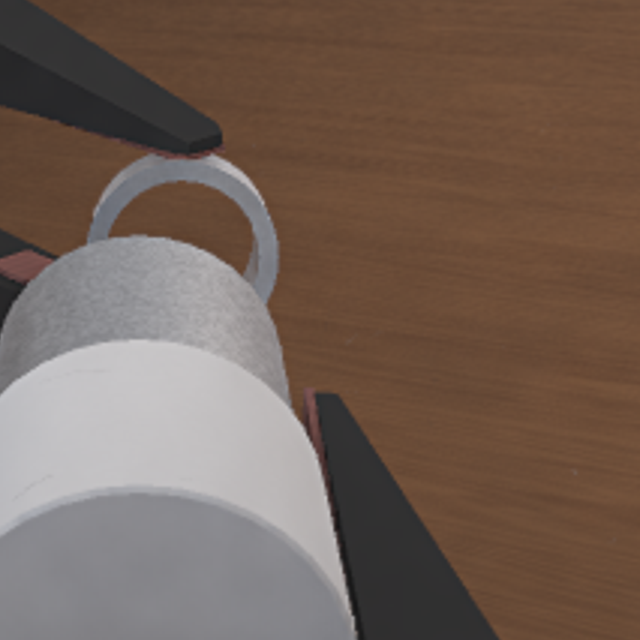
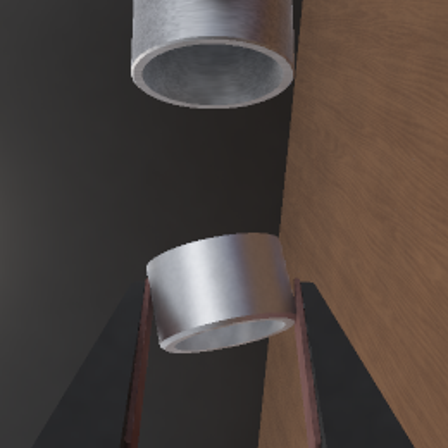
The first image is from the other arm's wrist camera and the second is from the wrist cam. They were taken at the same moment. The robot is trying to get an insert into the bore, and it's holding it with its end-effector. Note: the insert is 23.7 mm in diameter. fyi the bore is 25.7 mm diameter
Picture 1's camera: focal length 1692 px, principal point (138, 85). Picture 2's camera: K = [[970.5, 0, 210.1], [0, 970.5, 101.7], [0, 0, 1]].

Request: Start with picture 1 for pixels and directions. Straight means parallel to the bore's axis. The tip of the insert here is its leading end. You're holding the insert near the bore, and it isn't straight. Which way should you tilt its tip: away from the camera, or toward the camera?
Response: away
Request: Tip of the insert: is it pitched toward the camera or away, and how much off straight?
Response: Toward, 12°
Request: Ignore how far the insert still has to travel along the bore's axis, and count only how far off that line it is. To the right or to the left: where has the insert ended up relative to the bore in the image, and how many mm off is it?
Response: To the right, 5 mm
